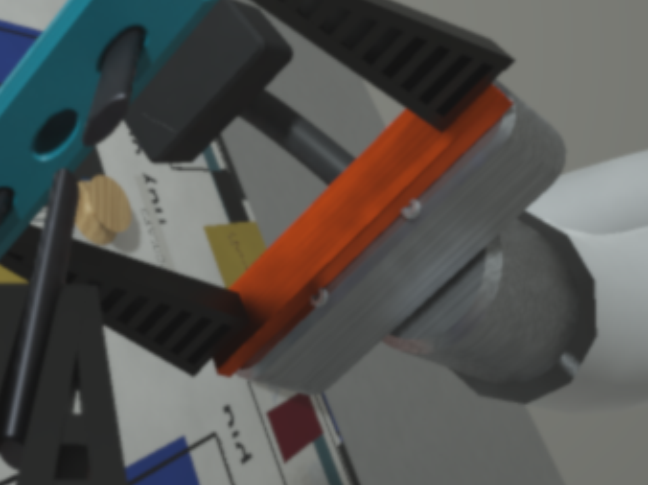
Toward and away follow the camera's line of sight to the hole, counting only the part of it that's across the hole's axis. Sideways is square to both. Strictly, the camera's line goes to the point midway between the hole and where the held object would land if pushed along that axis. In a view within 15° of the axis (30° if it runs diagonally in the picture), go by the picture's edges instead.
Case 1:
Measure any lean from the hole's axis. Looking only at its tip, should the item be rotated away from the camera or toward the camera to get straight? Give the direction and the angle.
Away from the camera, 21°

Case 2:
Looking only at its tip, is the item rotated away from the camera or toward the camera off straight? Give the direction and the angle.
Toward the camera, 21°

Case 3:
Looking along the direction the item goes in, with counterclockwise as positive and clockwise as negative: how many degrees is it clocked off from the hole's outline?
35°

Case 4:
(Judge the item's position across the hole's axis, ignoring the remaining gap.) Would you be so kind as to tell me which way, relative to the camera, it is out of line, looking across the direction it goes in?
Toward the camera

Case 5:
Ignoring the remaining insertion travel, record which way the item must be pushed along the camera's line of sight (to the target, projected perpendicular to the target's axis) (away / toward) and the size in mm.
Away, 7.6 mm

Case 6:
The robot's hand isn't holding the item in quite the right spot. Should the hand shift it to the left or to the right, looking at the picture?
It should shift it to the left.
